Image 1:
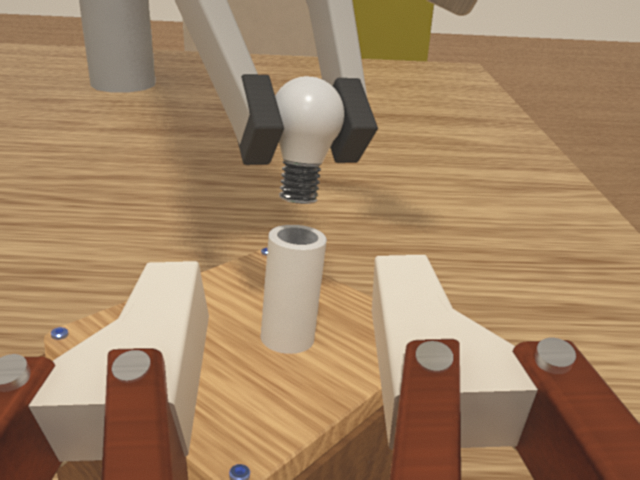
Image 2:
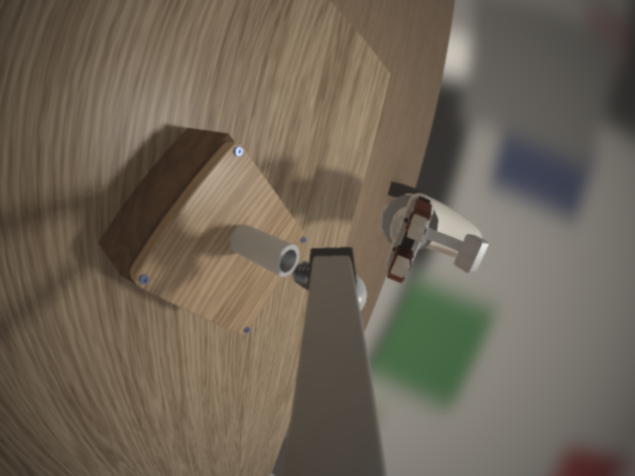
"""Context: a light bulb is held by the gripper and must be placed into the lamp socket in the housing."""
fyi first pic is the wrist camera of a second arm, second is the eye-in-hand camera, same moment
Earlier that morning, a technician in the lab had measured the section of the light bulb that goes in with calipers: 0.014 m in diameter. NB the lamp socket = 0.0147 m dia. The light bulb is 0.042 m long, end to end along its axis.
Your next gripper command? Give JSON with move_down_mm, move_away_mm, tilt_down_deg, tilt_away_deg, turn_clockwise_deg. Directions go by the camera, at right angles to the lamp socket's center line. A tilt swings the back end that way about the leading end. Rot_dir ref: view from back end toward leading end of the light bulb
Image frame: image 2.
{"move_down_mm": -2.4, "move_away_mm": 2.2, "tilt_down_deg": -4, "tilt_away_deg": 8, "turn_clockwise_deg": 0}

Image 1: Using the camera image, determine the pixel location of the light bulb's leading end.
(298, 199)

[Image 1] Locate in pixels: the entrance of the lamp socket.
(297, 236)

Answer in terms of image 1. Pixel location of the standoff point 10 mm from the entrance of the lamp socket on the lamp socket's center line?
(300, 209)

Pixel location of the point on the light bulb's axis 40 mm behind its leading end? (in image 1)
(311, 82)

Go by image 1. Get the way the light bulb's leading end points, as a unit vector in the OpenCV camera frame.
[-0.11, 0.96, 0.26]

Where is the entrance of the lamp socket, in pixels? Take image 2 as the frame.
(288, 261)

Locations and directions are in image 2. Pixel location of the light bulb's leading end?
(301, 271)

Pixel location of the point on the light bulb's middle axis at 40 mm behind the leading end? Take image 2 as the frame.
(358, 304)

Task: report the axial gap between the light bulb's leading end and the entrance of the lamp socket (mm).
12 mm

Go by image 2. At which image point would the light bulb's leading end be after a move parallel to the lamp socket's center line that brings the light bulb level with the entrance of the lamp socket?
(284, 263)

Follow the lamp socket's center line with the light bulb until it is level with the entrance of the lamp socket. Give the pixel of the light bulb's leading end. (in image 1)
(295, 232)

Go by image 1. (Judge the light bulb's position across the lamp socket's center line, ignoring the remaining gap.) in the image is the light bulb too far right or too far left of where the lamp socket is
too far left

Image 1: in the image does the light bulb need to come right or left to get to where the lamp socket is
right

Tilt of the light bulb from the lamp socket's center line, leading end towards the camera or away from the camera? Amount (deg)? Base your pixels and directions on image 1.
towards, 9°

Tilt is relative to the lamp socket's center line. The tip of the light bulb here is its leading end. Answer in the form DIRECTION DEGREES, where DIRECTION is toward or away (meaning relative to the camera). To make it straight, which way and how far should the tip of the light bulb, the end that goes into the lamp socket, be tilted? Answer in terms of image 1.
away 9
